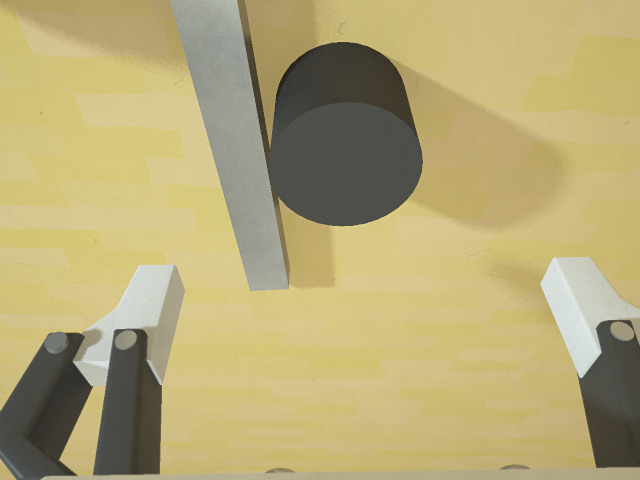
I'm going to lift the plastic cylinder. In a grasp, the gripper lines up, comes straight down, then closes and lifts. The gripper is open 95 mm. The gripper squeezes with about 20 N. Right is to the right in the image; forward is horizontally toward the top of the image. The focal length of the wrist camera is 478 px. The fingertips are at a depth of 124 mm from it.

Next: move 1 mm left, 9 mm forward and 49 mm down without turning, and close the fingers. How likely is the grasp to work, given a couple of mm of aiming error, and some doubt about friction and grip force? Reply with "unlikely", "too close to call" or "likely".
likely

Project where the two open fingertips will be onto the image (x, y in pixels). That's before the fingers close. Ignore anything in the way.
[202, 141] and [502, 135]
